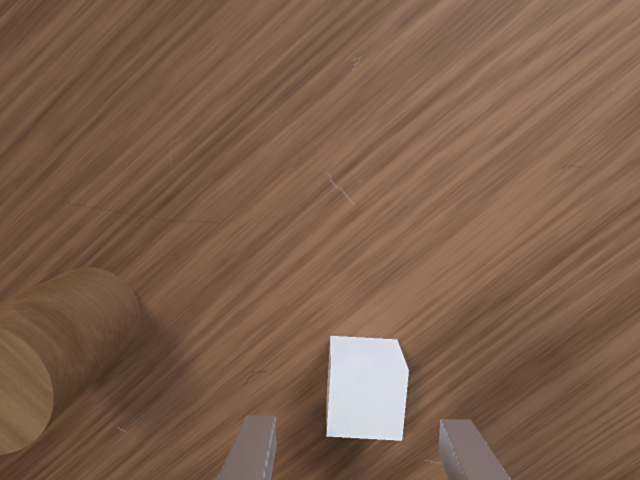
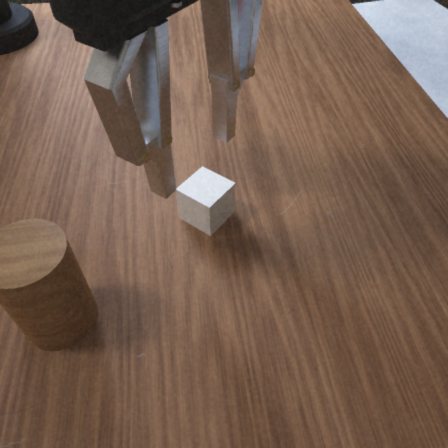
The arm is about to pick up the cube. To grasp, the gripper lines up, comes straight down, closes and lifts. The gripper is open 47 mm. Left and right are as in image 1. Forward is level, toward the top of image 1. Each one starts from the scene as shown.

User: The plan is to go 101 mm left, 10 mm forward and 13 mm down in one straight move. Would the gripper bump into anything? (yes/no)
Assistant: yes

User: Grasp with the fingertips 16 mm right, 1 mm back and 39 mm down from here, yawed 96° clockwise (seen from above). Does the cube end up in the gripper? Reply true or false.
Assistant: true

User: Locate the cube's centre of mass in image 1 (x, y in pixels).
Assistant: (364, 385)

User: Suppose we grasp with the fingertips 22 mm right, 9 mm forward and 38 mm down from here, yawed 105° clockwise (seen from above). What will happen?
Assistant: A finger hits the cube on the way in.

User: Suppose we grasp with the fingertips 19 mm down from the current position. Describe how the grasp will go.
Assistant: The fingers miss it, and close on air.

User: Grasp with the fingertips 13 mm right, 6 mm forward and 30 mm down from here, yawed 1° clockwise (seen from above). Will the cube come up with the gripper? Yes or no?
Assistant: Yes

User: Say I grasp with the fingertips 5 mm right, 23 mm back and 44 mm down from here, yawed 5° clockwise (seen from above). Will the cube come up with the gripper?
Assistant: No.

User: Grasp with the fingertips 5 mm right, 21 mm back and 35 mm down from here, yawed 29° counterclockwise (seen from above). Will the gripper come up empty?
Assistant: Yes

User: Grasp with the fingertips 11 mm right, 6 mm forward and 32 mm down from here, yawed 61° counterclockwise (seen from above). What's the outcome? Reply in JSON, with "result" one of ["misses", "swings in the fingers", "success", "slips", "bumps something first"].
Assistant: {"result": "bumps something first"}
